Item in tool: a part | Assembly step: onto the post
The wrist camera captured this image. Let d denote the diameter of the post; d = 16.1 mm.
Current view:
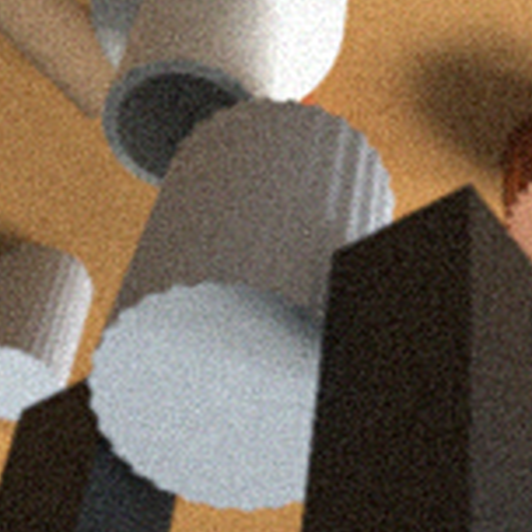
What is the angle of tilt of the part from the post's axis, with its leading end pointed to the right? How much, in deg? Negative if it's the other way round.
+3
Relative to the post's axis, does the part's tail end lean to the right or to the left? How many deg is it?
left, 3°
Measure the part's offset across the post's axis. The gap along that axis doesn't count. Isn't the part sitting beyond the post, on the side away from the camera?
Yes
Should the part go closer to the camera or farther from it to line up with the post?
Closer
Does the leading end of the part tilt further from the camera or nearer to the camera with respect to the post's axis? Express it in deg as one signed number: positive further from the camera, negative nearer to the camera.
+9
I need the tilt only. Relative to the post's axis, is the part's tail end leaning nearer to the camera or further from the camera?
nearer
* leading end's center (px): [279, 201]
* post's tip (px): [182, 130]
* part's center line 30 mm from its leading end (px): [231, 394]
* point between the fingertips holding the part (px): [259, 330]
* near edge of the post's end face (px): [195, 62]
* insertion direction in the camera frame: [0.04, -0.65, 0.76]
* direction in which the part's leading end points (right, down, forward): [0.06, -0.51, 0.86]
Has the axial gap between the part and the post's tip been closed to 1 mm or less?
no
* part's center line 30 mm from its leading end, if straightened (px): [241, 442]
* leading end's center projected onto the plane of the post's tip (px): [284, 168]
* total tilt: 10°
